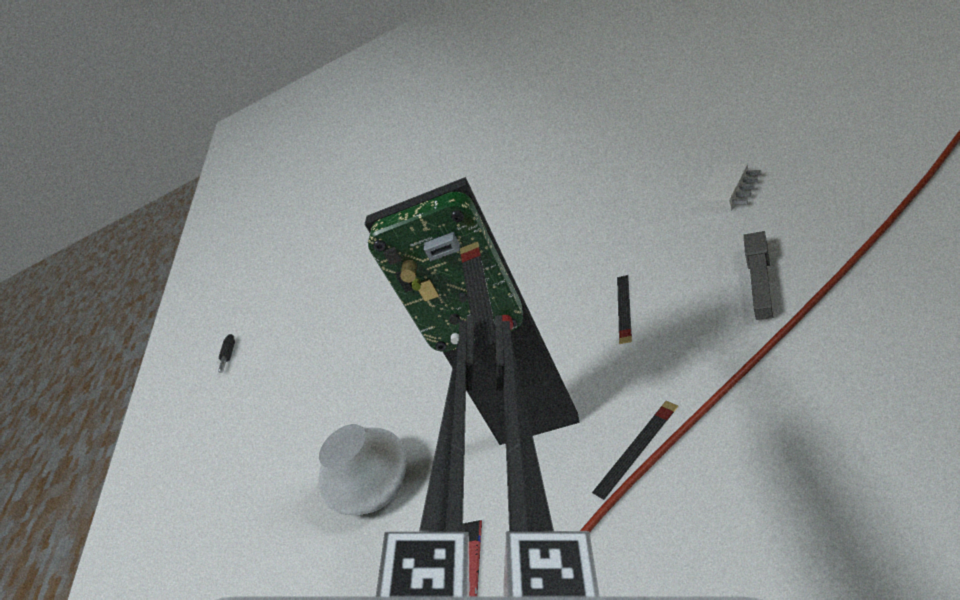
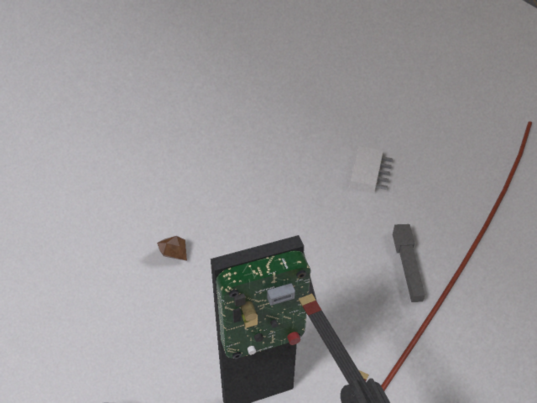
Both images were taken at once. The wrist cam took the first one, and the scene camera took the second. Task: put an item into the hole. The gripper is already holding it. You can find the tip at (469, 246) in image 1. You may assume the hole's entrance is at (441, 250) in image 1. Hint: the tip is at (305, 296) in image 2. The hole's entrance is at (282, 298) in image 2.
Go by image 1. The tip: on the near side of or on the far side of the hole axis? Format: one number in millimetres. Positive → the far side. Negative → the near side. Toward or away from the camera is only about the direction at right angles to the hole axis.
-3
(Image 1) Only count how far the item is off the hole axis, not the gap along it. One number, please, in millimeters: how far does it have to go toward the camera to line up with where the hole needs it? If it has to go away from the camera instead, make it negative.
-3 mm
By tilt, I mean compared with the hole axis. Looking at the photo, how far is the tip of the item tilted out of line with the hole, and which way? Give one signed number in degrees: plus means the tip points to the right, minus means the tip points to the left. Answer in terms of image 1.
-5.5°
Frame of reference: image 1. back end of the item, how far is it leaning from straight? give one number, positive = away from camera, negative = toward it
-2.5°
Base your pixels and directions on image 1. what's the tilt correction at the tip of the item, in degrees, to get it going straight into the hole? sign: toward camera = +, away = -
+2.5°
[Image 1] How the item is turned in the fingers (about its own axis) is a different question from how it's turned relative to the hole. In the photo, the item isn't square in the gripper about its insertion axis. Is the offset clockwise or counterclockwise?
Counterclockwise
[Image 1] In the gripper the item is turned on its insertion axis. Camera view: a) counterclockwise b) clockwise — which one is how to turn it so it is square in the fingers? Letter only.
b
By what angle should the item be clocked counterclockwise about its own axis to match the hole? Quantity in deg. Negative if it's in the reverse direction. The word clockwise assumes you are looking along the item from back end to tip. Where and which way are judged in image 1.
1.6
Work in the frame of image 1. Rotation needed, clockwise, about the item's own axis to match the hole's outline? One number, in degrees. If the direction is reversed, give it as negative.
-1.6
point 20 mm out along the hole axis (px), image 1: (439, 280)
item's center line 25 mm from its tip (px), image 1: (475, 282)
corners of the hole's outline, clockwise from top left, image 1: (430, 251), (450, 244), (452, 249), (432, 256)
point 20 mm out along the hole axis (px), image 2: (298, 334)
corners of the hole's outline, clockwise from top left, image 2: (274, 299), (291, 295), (291, 297), (274, 302)
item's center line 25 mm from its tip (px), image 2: (330, 339)
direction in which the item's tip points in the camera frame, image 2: [-0.43, -0.67, 0.60]
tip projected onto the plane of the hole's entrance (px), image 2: (304, 294)
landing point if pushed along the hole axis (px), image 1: (469, 244)
